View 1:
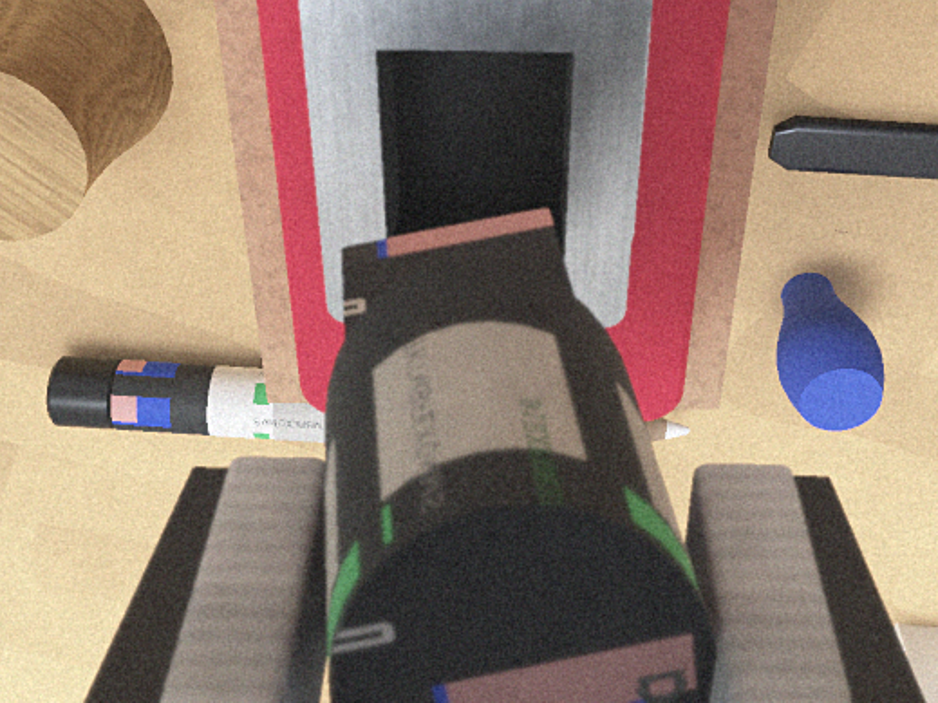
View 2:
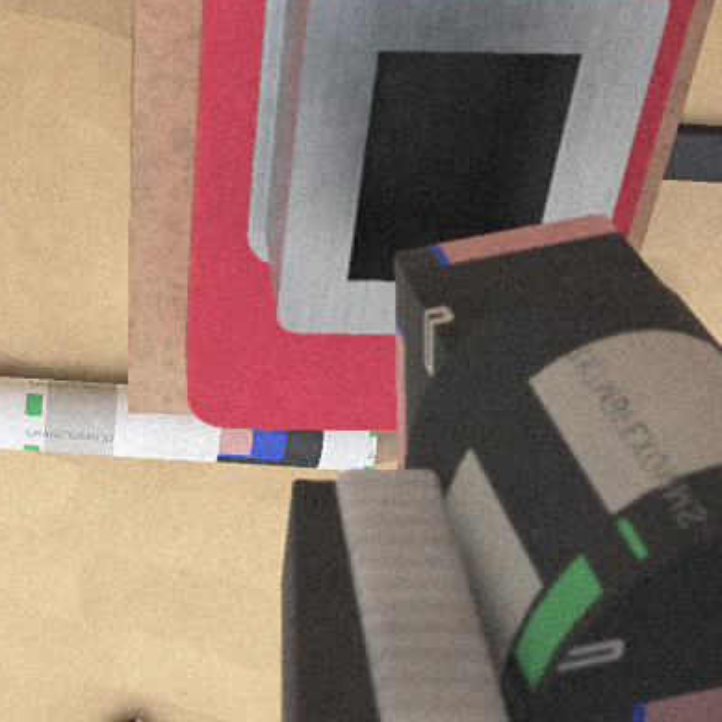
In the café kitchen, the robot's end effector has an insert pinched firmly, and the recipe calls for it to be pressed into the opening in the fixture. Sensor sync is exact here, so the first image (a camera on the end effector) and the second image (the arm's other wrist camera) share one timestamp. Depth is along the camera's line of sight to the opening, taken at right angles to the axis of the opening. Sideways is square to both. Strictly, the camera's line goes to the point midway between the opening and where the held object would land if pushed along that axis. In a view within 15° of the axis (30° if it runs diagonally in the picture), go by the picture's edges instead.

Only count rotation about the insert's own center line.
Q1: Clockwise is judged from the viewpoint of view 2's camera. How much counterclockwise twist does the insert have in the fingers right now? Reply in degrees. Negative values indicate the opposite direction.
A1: 9
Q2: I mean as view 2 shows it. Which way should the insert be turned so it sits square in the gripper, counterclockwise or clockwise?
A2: clockwise
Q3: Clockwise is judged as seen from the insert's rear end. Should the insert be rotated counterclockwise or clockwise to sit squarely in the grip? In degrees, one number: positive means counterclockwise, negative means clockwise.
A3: -9
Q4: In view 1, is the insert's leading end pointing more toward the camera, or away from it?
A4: away
